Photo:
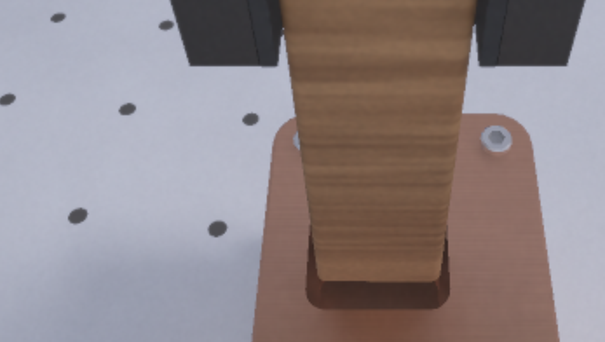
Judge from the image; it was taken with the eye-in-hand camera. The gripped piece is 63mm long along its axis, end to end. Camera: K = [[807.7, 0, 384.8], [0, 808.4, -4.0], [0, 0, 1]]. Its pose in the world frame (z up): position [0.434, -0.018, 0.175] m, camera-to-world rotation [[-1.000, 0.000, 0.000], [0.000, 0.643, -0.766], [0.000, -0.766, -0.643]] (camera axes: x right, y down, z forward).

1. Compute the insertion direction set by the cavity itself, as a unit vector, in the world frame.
[0.00, -0.14, -0.99]

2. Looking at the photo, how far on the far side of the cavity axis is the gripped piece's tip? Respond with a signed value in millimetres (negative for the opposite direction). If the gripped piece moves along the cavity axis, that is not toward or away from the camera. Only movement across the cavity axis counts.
1

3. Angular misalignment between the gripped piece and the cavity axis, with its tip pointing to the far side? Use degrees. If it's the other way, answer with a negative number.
0

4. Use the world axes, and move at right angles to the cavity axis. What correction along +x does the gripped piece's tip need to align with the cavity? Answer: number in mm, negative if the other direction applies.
0

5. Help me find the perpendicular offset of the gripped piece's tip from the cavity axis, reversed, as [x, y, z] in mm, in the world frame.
[0.1, 0.9, -0.1]

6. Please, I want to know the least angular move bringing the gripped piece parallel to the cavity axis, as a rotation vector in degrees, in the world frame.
[0, 0, 0]

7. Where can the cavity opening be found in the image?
(378, 256)

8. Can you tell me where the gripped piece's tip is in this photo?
(379, 240)

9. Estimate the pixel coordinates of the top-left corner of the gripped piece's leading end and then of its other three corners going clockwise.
(321, 201), (437, 201), (440, 281), (317, 281)

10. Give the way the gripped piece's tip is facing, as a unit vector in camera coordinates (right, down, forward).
[0.00, 0.66, 0.75]

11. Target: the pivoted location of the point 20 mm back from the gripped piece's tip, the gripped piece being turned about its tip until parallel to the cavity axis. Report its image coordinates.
(378, 161)

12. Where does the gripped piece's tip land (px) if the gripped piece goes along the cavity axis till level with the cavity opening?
(379, 249)
